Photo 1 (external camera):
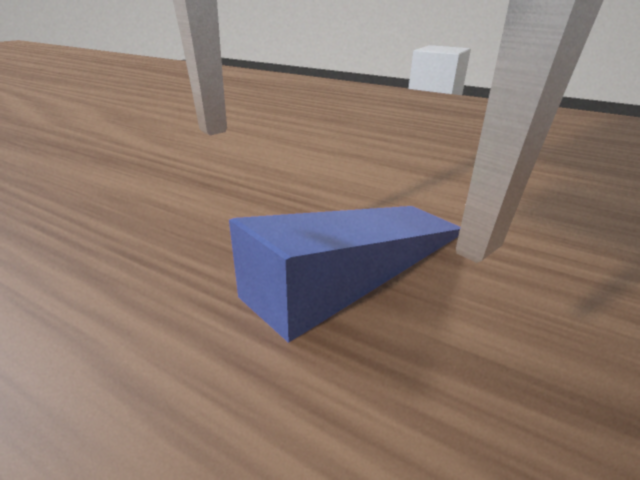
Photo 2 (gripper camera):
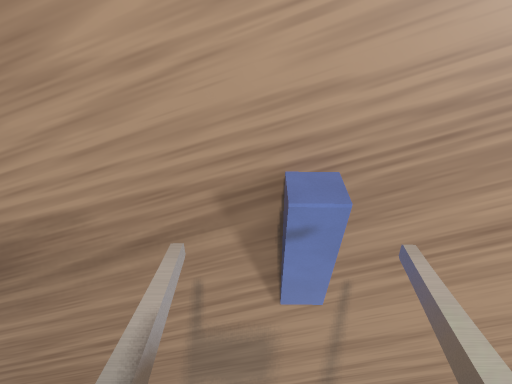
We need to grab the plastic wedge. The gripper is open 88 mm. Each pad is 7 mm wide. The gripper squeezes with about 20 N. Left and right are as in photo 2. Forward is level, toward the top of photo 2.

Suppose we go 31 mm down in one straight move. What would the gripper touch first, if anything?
Nothing
